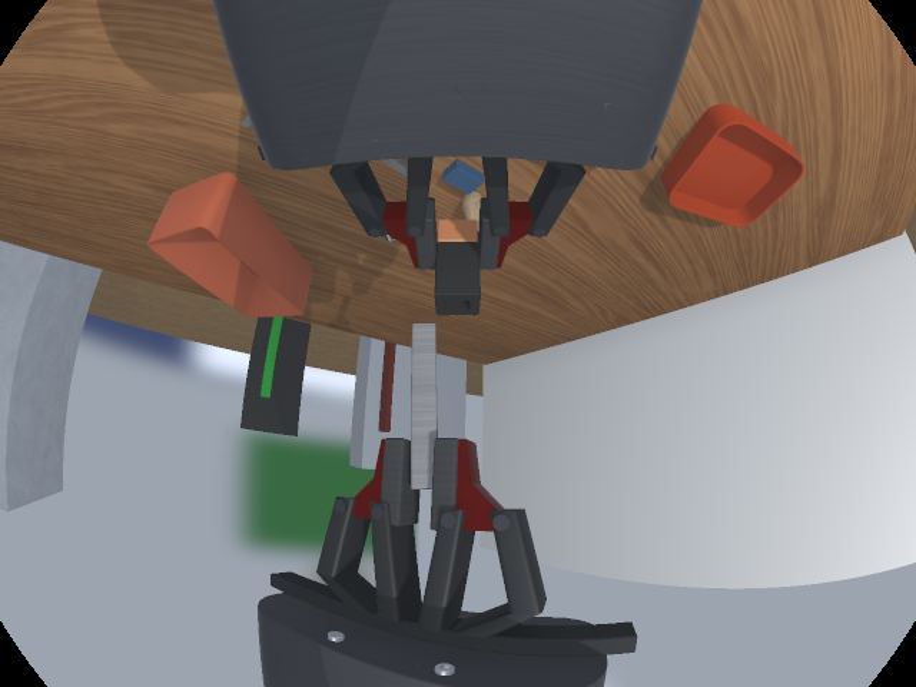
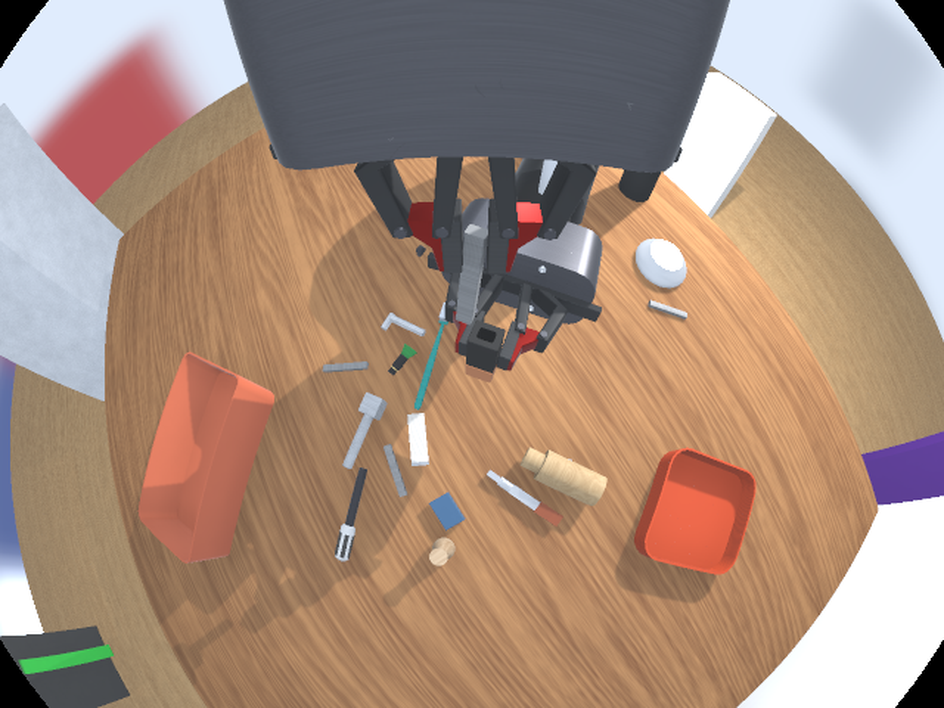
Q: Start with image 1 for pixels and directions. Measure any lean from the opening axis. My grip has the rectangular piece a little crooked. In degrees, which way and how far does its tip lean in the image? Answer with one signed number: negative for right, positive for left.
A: 2°
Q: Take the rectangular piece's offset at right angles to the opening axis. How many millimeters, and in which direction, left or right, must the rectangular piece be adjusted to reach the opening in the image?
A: 12.7 mm, right
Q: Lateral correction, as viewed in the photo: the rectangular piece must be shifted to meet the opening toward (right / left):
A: Right
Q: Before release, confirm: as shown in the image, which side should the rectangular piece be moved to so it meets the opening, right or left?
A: Right
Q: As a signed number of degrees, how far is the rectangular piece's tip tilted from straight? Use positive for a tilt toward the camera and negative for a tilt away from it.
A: -2°
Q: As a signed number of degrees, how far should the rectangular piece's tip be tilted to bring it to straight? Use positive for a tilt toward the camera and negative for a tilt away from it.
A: +2°
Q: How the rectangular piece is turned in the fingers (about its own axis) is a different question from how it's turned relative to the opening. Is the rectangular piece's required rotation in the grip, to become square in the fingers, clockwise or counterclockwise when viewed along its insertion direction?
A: Counterclockwise
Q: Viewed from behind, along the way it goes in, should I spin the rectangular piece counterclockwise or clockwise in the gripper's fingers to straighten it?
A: counterclockwise
